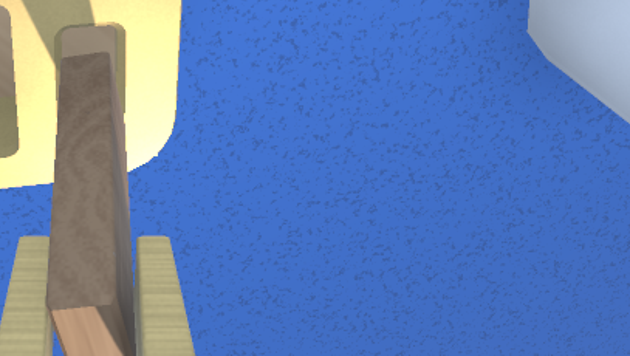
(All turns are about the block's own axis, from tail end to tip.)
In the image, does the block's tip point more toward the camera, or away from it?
away

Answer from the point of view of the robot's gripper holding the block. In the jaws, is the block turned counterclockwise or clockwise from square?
counterclockwise
